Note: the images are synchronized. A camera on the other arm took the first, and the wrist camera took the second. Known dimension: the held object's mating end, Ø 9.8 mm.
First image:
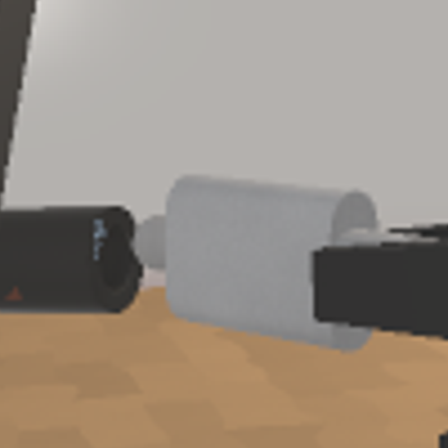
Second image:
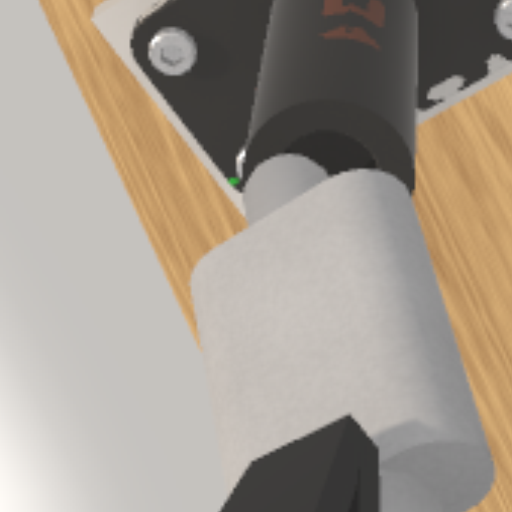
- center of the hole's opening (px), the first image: (116, 259)
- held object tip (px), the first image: (149, 241)
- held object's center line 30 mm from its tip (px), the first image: (274, 259)
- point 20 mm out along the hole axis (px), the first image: (216, 259)
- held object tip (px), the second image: (284, 183)
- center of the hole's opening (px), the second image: (328, 178)
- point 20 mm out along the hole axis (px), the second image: (318, 274)
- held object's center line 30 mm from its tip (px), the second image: (333, 383)
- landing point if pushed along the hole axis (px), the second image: (287, 162)
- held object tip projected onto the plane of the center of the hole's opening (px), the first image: (127, 241)
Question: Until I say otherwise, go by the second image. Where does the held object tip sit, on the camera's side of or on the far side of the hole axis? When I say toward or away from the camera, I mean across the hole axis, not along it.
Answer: camera's side
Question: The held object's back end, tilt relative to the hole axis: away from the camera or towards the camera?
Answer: away
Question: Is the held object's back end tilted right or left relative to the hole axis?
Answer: right
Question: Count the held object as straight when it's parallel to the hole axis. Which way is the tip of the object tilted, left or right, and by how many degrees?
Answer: Left, 14 degrees
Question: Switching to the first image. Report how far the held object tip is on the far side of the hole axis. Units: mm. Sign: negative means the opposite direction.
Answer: 3.6
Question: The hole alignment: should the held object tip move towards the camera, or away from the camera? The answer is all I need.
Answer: towards
